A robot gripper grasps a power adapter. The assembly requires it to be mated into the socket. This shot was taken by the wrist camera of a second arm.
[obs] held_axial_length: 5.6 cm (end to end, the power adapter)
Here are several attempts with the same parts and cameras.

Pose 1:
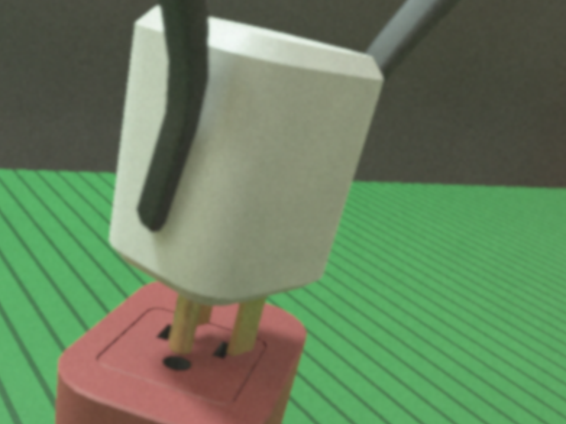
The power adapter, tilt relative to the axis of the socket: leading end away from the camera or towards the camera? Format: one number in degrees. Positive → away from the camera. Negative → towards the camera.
-2
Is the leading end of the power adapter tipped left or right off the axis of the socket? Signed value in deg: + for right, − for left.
-1
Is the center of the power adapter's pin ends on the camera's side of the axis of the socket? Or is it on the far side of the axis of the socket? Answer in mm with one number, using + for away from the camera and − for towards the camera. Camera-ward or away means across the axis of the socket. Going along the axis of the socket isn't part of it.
-1

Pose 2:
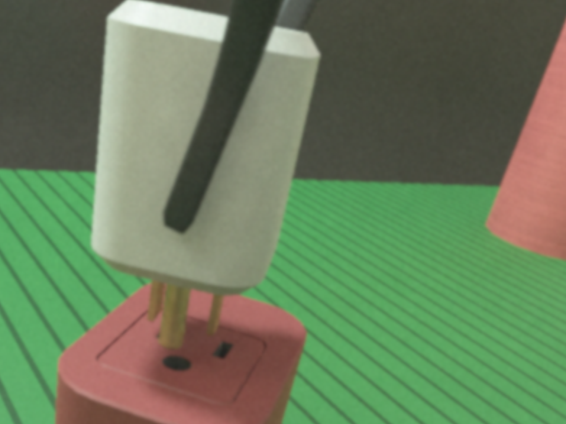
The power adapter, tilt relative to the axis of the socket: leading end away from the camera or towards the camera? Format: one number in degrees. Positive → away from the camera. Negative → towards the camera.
-2
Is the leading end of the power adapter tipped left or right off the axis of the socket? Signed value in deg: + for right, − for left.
1
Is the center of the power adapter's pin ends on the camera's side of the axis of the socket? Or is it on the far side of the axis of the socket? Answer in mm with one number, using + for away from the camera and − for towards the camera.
1

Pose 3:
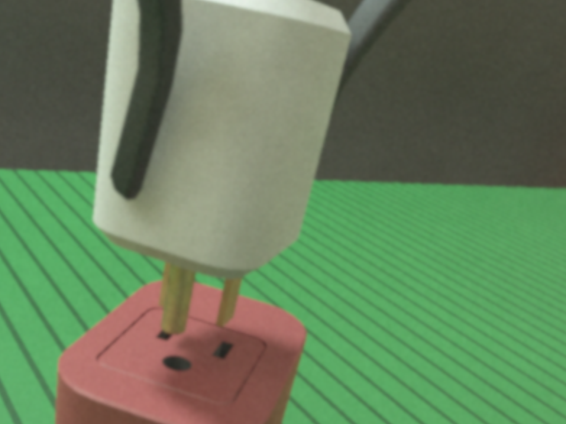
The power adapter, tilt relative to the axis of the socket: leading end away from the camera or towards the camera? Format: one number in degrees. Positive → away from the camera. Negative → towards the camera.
-2
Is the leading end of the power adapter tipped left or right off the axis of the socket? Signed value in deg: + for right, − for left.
0
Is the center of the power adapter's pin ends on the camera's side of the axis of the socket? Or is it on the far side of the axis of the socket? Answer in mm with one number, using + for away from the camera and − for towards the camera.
-2

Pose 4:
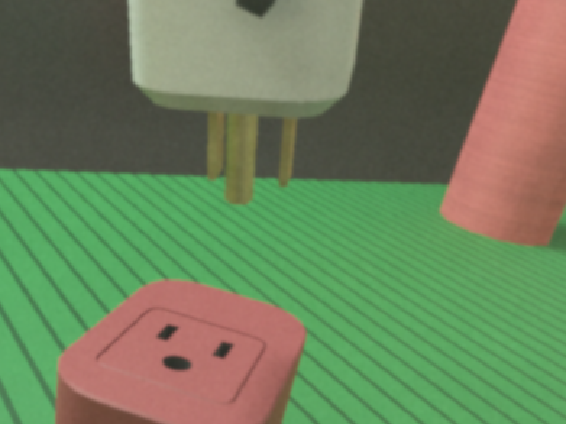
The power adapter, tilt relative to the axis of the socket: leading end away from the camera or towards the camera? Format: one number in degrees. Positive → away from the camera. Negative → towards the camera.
6
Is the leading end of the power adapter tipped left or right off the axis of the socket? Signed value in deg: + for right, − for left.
9
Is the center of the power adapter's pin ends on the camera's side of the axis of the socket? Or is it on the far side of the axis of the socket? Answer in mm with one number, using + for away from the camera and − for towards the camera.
-2

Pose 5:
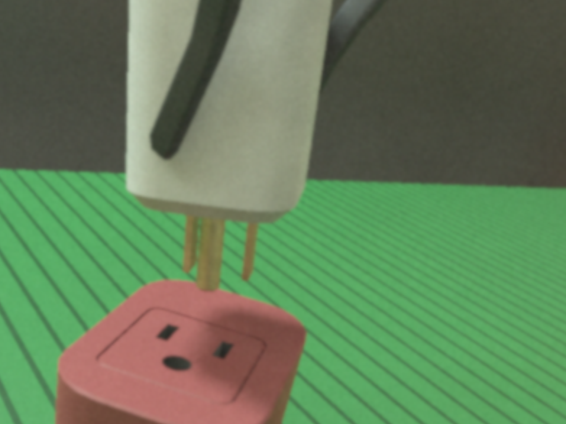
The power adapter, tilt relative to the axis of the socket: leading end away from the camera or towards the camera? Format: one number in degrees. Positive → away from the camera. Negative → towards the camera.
-4
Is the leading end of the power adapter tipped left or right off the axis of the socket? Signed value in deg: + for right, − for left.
6
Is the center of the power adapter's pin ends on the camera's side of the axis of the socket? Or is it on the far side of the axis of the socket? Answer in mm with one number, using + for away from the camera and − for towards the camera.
10

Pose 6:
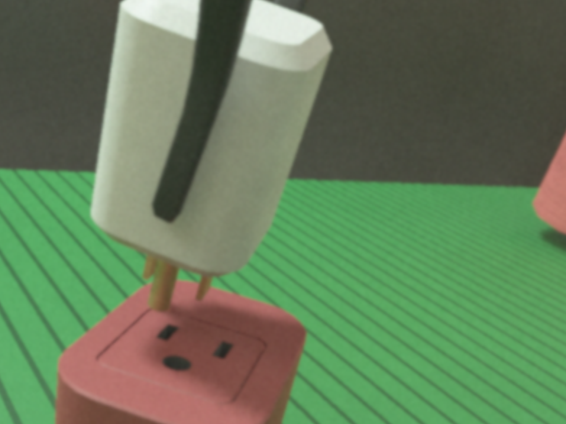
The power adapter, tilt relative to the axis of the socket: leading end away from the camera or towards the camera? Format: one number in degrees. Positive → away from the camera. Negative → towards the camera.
7
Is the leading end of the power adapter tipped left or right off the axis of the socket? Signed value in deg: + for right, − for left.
-5
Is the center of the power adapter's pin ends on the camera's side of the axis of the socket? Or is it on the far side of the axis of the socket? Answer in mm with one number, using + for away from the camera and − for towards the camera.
14

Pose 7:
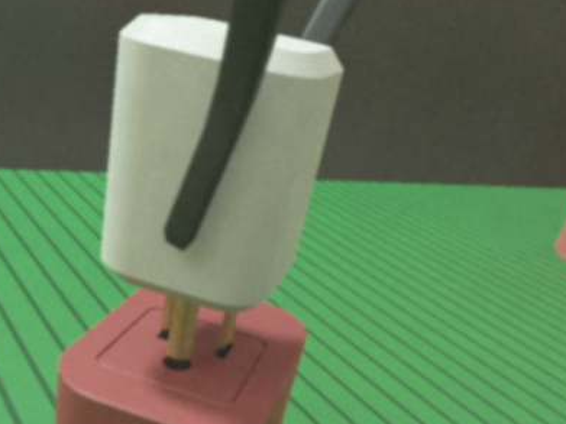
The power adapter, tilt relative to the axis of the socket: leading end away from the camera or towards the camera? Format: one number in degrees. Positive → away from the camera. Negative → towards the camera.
0
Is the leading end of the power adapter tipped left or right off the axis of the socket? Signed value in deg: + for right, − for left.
0
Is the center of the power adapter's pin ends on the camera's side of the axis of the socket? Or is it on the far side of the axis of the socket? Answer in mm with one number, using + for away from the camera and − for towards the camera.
0

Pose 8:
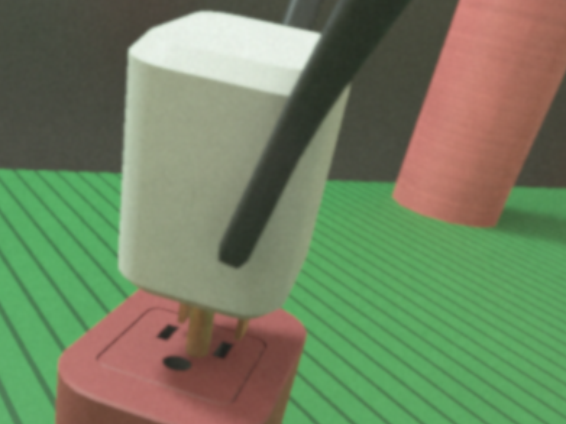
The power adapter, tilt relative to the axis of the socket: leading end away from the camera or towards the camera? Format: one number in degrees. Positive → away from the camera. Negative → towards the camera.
6
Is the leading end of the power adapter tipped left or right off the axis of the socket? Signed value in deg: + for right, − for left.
2
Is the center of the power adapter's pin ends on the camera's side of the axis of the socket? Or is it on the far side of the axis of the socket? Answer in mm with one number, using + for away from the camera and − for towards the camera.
4
